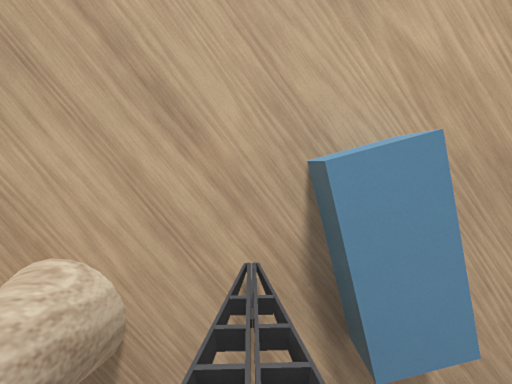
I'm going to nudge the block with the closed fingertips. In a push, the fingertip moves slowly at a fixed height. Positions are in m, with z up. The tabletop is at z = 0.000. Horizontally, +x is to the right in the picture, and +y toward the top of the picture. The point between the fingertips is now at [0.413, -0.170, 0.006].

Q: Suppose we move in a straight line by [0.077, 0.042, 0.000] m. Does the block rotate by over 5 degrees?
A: Yes.

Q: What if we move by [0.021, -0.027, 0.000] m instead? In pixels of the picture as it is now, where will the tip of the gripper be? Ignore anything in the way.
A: [288, 311]
